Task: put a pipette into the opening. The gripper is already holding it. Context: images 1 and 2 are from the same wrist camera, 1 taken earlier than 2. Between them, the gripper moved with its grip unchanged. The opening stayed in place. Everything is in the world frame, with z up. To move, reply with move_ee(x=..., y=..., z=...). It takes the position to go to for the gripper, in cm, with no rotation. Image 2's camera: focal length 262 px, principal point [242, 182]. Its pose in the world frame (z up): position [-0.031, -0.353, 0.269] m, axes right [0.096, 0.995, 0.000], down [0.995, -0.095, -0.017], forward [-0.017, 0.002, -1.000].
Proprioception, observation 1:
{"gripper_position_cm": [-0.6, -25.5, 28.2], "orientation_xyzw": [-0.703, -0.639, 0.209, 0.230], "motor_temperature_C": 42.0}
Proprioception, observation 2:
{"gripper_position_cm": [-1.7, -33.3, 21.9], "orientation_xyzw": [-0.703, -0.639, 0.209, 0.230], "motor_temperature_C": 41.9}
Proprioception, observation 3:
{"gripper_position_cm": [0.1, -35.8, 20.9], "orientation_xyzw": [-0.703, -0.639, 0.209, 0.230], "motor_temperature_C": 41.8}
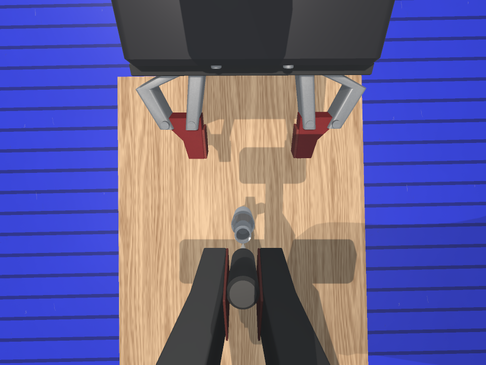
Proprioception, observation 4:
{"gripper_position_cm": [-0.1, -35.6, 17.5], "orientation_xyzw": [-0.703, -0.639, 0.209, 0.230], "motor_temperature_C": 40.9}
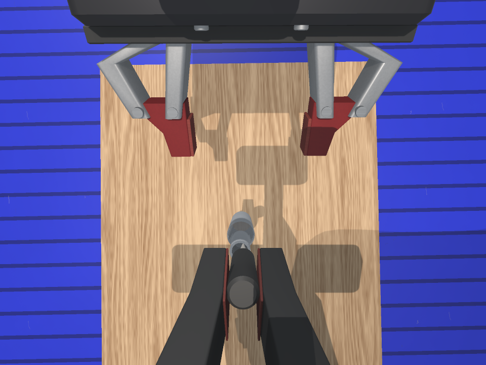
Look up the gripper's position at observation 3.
[0.1, -35.8, 20.9]
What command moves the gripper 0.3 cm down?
move_ee(x=-0.1, y=-35.6, z=17.2)
